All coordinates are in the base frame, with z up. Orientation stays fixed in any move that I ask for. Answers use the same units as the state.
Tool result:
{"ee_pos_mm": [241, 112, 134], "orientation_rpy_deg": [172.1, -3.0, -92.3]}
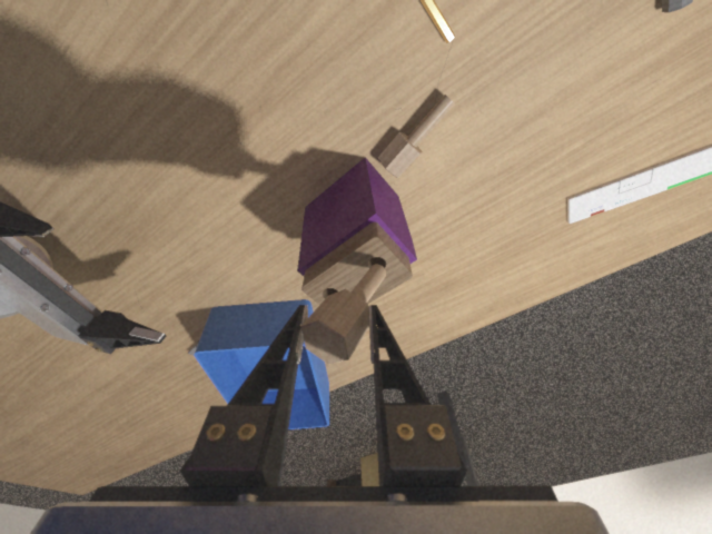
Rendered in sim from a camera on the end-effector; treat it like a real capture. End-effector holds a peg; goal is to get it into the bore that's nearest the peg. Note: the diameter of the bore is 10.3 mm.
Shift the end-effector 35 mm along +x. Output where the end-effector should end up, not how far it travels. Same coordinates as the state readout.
[276, 112, 134]
